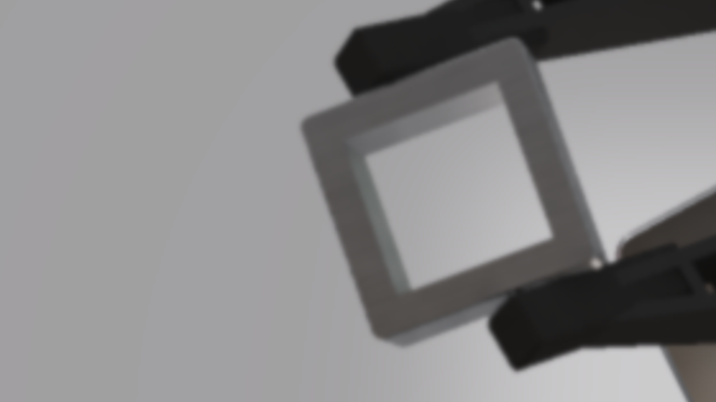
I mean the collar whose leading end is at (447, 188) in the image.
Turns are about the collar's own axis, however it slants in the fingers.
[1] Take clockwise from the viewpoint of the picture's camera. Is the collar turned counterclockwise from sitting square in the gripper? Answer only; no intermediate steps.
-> no

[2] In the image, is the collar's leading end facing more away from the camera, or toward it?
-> toward
